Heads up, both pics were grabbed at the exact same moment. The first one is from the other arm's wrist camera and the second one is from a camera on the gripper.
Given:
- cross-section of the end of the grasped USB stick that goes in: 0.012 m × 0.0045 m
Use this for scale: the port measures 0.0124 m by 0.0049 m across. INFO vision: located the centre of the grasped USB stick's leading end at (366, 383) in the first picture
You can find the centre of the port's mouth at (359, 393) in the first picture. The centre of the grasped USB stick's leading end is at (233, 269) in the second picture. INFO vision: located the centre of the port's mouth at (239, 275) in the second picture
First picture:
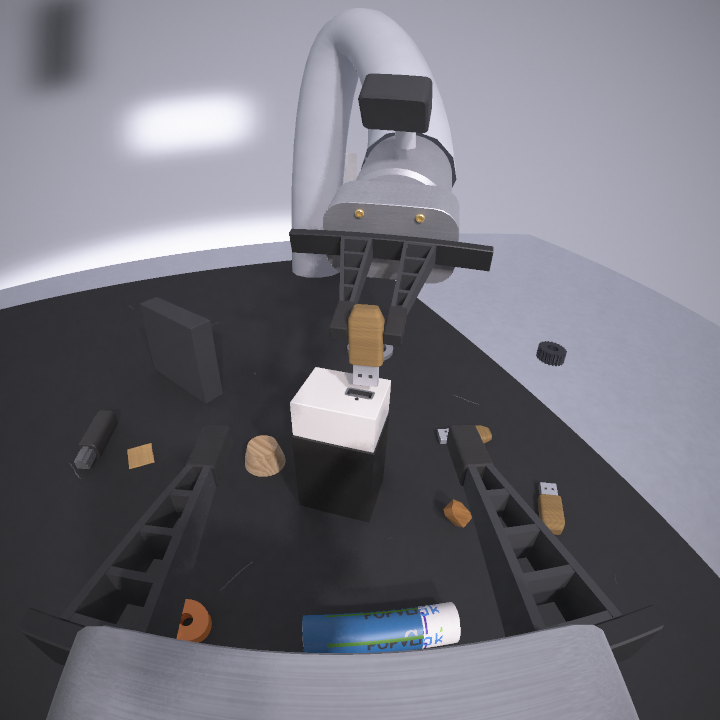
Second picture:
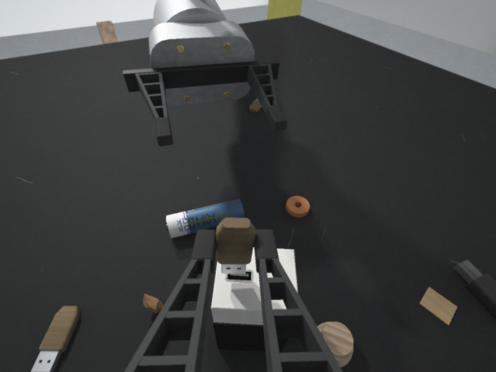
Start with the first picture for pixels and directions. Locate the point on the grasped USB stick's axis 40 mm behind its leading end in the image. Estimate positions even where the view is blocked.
(366, 307)

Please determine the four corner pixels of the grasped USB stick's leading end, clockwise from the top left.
(355, 379), (378, 382), (377, 387), (353, 384)

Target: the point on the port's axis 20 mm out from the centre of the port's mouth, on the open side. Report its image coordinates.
(360, 358)

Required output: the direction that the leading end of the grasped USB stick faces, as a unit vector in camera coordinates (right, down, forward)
[0.01, 0.87, 0.50]

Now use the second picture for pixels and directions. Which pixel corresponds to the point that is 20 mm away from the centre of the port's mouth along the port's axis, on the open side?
(239, 256)

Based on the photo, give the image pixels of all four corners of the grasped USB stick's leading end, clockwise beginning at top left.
(221, 265), (245, 265), (245, 273), (221, 273)

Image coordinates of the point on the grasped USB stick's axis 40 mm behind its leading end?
(236, 223)

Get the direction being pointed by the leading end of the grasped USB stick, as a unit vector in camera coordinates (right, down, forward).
[-0.07, 0.69, 0.72]

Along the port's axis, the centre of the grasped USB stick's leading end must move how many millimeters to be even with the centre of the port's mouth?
7 mm

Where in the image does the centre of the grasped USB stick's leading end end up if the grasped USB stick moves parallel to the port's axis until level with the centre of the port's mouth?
(233, 275)

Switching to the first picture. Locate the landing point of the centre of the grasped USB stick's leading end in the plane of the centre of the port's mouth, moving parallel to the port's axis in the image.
(365, 394)

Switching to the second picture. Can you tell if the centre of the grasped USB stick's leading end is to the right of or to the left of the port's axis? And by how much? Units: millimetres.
left, 3 mm

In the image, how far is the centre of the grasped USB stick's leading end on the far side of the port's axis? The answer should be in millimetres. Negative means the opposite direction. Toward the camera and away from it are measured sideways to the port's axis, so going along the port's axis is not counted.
0

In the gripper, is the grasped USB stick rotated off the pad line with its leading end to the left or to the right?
left

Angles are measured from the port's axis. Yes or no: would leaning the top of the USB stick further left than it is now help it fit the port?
yes

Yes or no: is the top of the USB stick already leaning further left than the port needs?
no

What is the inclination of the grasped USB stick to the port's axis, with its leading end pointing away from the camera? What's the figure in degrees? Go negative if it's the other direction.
0
